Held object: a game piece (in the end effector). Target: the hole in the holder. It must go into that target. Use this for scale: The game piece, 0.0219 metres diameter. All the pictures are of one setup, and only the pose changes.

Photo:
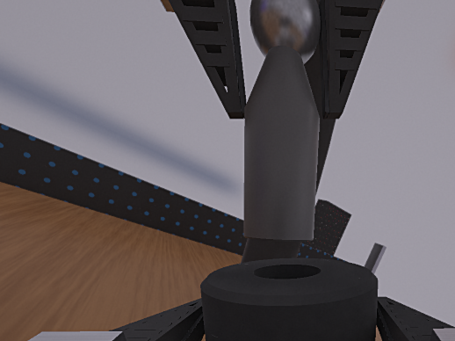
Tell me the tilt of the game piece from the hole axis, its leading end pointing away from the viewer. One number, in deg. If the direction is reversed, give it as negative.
-1

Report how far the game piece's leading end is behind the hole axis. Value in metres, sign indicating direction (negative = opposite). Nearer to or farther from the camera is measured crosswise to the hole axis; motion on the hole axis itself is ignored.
-0.0021

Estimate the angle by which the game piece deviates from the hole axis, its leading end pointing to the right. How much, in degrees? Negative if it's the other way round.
-4
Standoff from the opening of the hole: 0.0111 m

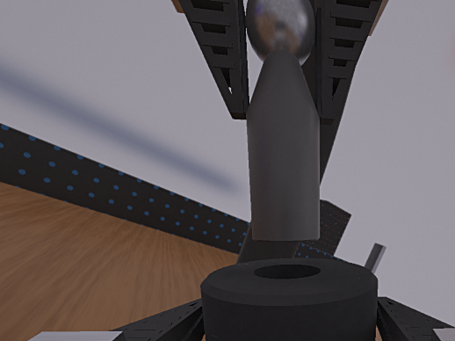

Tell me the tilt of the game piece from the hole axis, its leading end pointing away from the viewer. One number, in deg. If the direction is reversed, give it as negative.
0

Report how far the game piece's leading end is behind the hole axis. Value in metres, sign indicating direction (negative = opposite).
0.0000

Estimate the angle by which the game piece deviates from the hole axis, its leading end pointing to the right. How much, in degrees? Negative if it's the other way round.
0
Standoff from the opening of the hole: 0.0107 m

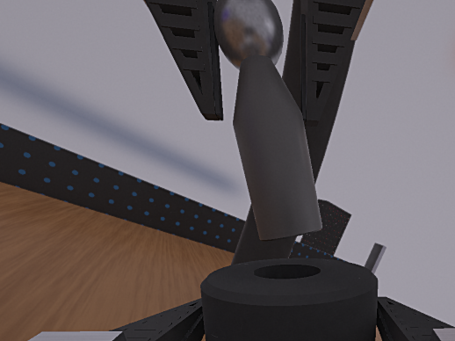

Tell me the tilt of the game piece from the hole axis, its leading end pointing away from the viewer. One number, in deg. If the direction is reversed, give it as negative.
1

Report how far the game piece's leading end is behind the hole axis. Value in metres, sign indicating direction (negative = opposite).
0.0040

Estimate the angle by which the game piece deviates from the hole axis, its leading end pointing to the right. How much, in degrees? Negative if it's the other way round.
10
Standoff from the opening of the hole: 0.0119 m

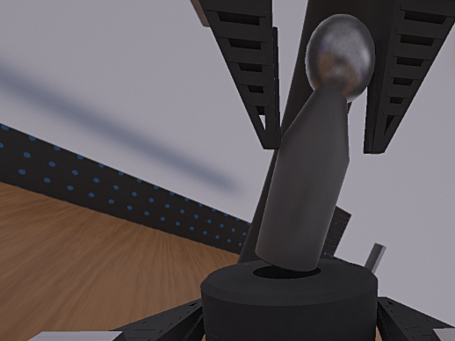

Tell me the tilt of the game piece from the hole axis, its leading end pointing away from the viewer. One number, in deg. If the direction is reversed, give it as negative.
8

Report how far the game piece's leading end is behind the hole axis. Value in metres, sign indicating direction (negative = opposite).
0.0033

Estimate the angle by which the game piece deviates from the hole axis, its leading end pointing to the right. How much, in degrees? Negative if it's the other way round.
-16
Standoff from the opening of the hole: 0.0034 m
